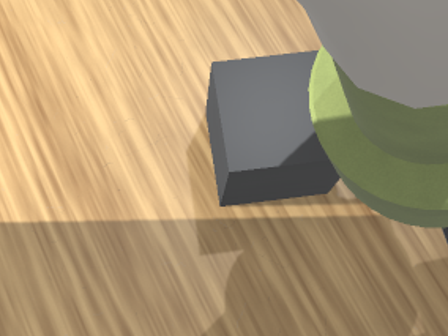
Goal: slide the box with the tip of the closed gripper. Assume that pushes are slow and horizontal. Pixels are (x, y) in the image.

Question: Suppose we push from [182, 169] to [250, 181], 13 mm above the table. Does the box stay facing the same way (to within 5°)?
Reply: No.
